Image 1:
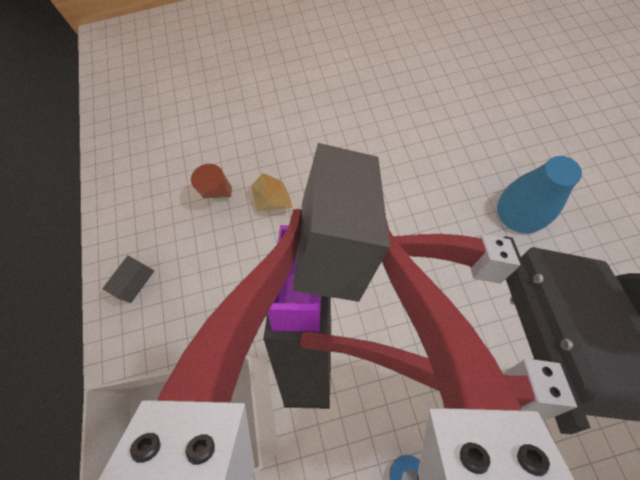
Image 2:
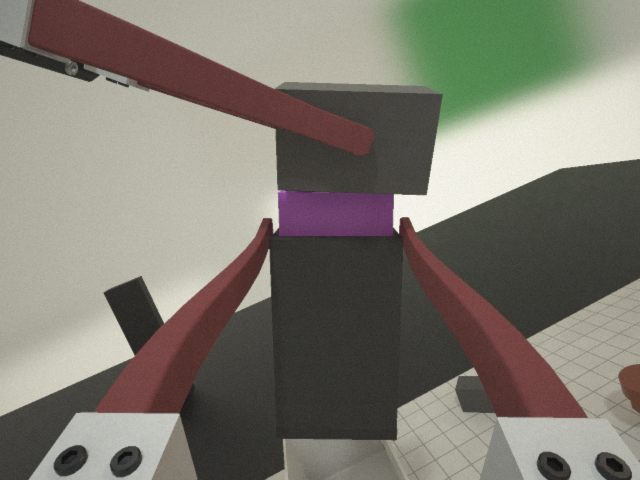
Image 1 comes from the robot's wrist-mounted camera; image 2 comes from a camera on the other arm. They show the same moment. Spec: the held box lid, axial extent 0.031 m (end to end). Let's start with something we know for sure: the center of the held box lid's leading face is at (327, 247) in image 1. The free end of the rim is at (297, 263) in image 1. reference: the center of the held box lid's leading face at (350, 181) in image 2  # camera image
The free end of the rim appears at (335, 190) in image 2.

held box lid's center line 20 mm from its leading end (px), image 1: (341, 211)
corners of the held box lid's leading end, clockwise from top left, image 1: (301, 201), (355, 212), (359, 302), (292, 291)
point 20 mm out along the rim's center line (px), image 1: (293, 229)
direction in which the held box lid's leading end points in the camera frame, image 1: [-0.24, 0.67, 0.70]
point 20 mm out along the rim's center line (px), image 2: (335, 137)
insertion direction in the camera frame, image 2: [0.01, 0.98, 0.20]
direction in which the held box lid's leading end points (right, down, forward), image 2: [-0.03, 0.89, 0.45]
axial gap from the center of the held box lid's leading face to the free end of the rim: 4.2 mm
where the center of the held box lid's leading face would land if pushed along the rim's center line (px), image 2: (350, 193)
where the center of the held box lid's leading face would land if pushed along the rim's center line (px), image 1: (327, 253)

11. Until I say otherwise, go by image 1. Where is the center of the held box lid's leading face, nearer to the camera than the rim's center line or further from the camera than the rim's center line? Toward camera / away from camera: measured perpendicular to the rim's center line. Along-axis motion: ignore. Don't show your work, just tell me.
further

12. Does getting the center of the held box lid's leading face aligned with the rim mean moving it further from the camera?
no

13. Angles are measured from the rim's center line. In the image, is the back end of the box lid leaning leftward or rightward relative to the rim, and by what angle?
Rightward, 15°

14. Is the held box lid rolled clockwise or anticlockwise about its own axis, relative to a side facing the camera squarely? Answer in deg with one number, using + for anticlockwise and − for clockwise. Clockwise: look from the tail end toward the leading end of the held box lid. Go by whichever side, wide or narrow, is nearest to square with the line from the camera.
14

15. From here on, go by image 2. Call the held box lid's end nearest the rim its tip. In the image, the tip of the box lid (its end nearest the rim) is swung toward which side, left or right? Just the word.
left

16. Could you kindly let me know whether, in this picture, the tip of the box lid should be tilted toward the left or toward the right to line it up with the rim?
The tip should be tilted toward the right.
